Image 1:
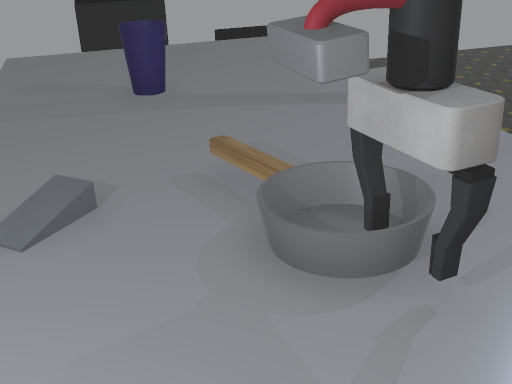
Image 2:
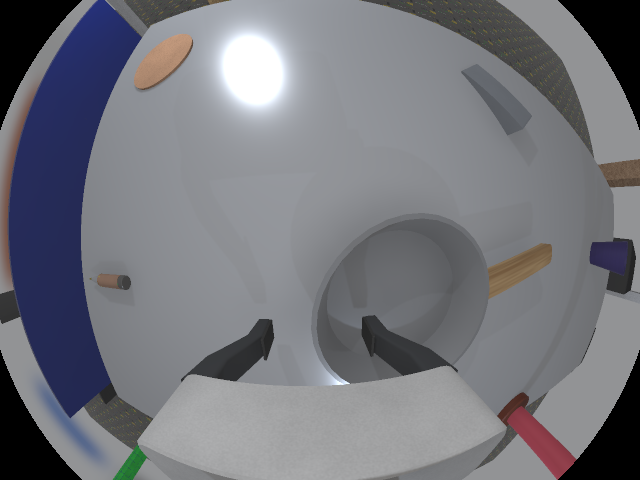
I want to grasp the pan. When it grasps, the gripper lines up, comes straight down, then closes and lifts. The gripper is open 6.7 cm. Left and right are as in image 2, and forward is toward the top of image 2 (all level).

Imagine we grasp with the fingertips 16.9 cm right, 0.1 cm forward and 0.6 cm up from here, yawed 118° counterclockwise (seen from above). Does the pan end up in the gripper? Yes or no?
No
